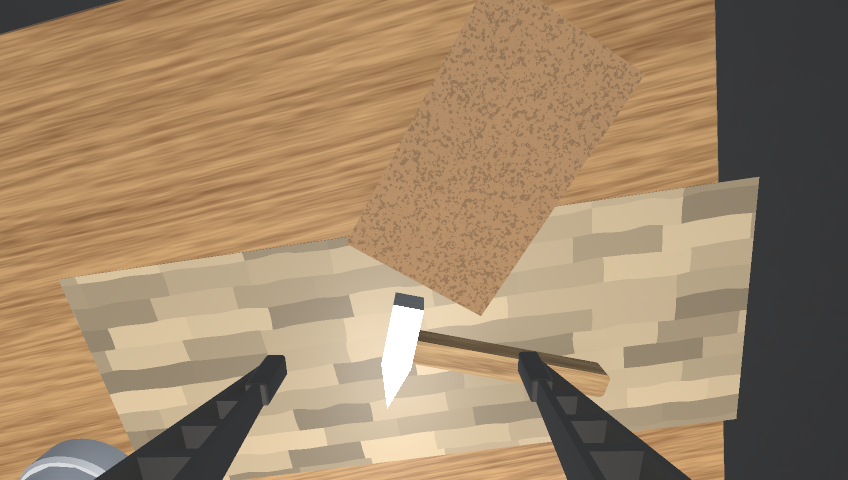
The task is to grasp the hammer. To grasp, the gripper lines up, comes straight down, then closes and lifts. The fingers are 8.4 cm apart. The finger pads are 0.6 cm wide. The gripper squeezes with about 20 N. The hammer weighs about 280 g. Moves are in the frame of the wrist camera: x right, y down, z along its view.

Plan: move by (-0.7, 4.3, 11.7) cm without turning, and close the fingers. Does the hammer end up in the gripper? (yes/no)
no
